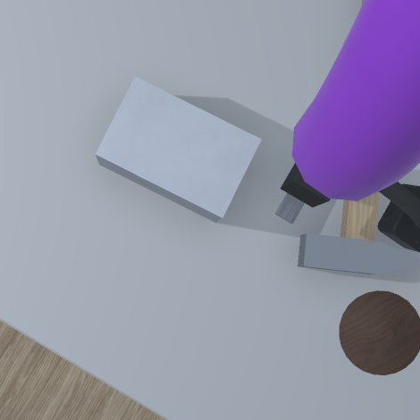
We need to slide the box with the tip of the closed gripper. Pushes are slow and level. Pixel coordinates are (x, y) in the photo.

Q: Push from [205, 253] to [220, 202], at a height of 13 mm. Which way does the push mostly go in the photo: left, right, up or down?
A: up

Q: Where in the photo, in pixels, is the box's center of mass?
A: [176, 152]

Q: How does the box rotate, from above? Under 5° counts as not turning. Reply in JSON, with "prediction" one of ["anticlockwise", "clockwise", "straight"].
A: {"prediction": "anticlockwise"}
